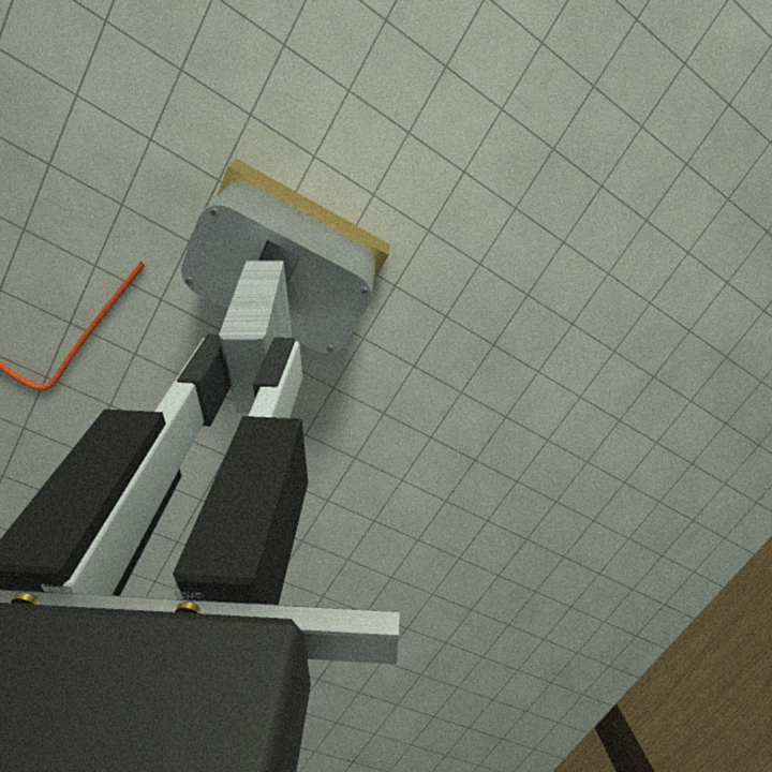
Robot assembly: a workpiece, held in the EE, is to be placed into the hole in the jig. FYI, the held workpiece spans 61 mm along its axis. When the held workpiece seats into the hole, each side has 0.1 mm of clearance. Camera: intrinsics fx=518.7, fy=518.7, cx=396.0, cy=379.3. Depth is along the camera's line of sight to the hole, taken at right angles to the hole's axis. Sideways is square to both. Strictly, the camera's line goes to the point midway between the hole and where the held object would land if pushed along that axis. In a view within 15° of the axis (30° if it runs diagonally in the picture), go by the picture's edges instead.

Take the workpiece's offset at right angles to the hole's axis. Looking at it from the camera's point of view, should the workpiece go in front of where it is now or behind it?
front
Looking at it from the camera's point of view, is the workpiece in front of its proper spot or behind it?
behind
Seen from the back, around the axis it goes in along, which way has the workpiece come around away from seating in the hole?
Counterclockwise
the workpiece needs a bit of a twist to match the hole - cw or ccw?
cw
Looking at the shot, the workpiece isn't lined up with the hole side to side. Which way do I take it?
Left
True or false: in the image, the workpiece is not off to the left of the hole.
True
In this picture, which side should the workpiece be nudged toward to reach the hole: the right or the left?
It should be nudged toward the left.
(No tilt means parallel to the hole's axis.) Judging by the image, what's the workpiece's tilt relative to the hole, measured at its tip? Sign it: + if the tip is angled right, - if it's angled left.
-5.6°
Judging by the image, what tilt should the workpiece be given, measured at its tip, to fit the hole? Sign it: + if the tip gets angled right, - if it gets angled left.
5.6°
